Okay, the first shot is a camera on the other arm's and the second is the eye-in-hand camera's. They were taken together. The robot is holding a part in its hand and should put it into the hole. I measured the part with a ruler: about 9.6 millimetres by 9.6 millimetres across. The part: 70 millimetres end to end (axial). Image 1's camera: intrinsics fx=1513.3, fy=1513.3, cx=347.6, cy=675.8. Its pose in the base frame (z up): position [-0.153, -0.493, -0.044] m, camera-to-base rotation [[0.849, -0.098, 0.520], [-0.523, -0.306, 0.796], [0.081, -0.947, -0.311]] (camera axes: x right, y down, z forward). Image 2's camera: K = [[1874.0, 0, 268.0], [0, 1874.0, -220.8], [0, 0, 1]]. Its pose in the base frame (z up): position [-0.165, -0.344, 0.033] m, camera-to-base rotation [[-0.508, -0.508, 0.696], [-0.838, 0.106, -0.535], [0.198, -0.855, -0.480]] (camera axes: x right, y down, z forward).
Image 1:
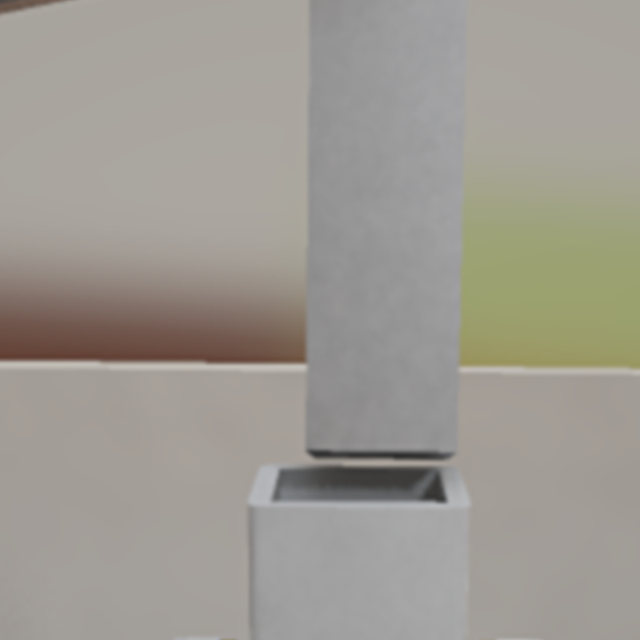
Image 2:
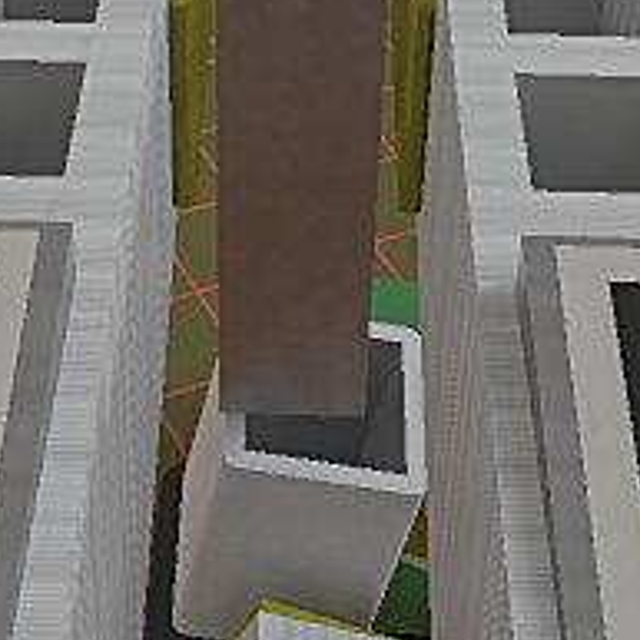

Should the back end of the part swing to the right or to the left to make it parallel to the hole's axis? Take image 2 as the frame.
right

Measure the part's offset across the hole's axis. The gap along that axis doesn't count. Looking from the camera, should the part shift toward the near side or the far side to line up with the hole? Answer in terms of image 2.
Near side
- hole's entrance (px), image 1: (359, 484)
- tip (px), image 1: (380, 458)
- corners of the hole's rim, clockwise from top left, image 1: (279, 468), (439, 469), (447, 502), (270, 501)
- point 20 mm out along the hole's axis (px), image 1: (361, 160)
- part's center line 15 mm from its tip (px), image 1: (383, 226)
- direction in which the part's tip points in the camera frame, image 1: [-0.01, 0.99, 0.13]
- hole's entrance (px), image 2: (326, 394)
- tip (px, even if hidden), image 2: (293, 359)
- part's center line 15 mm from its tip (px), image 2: (297, 202)
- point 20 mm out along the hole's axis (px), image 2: (397, 189)
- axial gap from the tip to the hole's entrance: 1.2 mm
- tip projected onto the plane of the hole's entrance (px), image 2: (289, 371)
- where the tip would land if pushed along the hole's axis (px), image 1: (379, 477)

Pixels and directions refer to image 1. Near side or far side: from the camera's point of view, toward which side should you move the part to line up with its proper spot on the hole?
Near side

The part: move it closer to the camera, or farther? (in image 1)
Closer

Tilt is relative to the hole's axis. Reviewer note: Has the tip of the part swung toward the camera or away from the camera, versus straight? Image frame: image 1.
The tip has swung 11° toward the camera.

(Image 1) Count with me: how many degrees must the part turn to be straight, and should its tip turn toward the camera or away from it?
11 degrees, away from the camera.
